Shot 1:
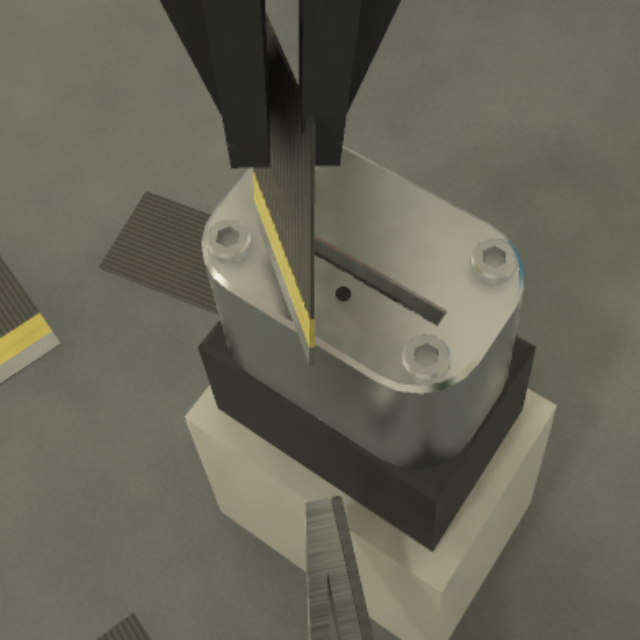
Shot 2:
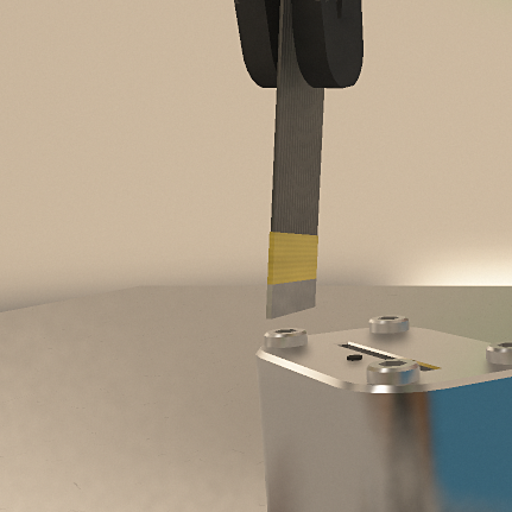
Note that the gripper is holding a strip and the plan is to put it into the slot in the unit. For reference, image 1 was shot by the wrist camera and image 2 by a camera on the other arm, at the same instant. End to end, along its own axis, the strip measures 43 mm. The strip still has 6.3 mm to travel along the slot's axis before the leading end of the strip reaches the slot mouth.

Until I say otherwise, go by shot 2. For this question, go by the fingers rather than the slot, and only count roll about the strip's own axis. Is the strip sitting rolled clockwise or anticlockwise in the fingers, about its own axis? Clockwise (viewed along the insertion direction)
anticlockwise
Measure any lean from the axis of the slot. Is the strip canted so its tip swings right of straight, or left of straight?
Left
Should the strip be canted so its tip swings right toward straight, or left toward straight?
Right
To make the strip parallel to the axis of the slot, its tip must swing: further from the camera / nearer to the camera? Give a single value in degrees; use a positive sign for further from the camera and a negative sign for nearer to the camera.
3
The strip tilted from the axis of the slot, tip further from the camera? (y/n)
no
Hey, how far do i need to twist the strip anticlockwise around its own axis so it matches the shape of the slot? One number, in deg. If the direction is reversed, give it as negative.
37
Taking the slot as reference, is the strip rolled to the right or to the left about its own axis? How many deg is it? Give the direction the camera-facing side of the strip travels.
37° left
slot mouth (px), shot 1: (360, 271)
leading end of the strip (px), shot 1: (283, 288)
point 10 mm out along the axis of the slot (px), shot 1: (358, 232)
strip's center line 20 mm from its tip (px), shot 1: (280, 187)
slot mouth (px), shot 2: (382, 355)
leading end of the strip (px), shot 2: (292, 312)
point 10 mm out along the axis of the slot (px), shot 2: (378, 279)
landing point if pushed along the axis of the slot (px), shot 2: (296, 360)
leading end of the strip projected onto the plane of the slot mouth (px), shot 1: (287, 311)
